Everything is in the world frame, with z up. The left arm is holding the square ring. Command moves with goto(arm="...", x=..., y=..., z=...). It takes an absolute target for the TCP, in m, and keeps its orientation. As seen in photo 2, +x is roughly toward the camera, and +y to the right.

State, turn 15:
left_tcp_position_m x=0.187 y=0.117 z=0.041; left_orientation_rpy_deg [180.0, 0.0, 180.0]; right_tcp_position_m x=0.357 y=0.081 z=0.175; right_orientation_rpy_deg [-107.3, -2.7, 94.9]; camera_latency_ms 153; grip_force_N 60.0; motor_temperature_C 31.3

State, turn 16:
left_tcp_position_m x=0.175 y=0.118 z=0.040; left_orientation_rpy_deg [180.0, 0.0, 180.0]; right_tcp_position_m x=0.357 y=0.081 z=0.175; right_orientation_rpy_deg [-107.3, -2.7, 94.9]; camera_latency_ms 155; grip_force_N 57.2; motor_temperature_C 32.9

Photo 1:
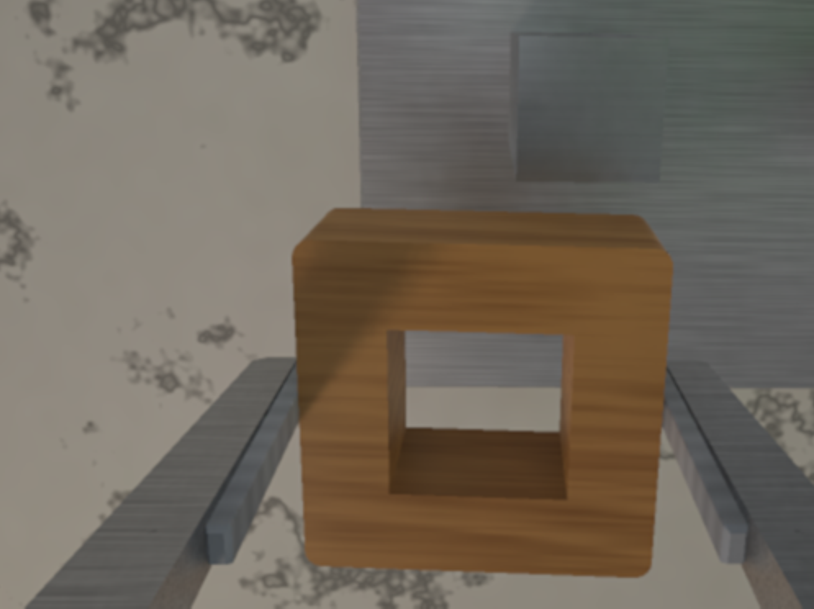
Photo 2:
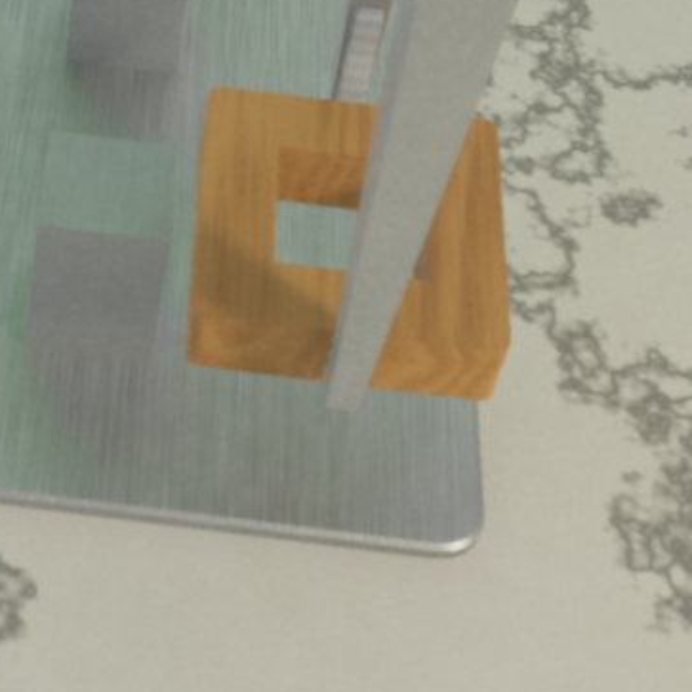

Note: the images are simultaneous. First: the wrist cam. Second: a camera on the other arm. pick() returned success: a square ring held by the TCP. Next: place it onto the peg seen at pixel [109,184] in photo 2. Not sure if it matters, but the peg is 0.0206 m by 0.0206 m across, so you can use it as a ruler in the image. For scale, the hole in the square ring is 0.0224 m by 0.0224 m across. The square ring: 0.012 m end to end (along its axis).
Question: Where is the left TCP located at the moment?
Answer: x=0.175 y=0.118 z=0.040
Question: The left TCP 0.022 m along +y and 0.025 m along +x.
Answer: goto(arm="left", x=0.200, y=0.140, z=0.040)
